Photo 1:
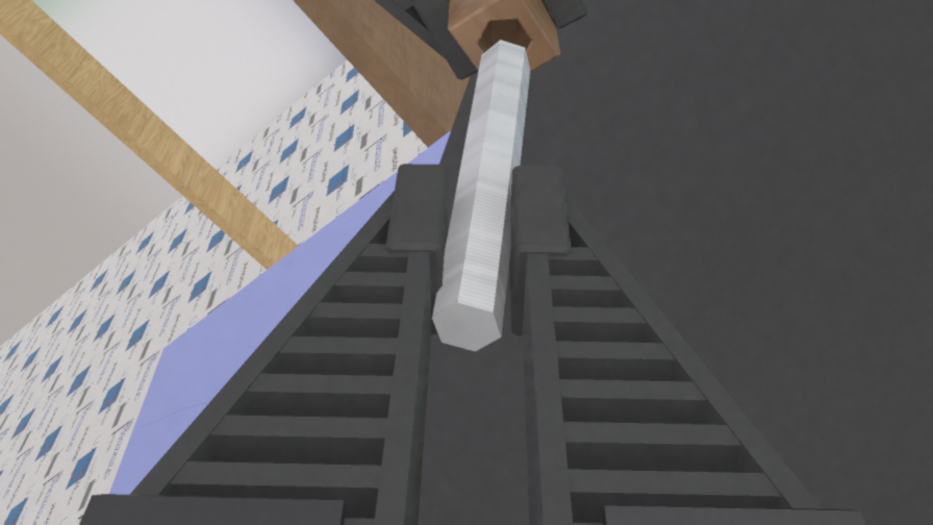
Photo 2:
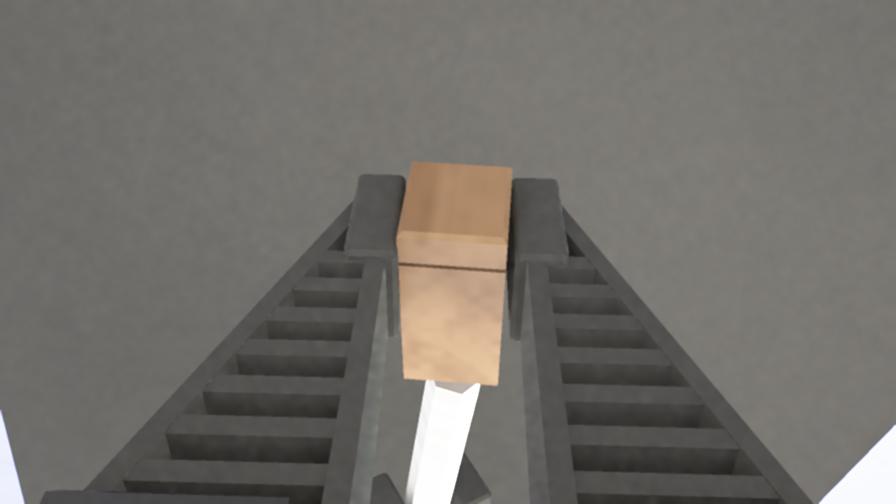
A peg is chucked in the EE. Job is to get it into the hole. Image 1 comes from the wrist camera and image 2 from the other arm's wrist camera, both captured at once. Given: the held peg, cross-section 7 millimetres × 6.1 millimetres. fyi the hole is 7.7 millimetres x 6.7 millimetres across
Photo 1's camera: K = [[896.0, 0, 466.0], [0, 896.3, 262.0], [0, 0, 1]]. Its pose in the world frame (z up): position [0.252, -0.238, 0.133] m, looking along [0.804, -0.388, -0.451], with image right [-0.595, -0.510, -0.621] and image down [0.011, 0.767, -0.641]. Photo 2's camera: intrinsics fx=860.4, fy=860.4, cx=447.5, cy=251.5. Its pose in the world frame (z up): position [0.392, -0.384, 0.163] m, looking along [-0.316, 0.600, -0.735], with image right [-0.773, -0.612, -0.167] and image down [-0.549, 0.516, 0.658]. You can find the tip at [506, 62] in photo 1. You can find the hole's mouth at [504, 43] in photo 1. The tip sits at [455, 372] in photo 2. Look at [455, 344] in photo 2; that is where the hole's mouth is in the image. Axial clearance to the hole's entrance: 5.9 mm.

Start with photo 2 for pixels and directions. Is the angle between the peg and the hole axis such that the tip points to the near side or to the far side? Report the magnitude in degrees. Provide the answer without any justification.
near side, 1°
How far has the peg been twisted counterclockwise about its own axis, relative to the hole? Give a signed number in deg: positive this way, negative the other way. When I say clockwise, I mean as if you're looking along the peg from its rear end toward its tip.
-20
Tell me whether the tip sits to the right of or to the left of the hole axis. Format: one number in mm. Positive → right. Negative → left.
0
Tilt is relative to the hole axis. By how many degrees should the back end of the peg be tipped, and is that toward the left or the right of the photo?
7°, toward the right.
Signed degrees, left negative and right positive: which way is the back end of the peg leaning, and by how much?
-7°
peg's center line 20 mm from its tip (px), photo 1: [493, 148]
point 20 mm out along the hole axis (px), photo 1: [507, 112]
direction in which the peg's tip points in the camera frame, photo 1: [0.11, -0.68, 0.72]
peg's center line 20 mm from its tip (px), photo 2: [437, 454]
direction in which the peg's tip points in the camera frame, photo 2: [0.12, -0.69, -0.71]
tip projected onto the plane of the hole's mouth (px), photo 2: [455, 343]
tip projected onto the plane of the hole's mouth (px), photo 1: [505, 43]
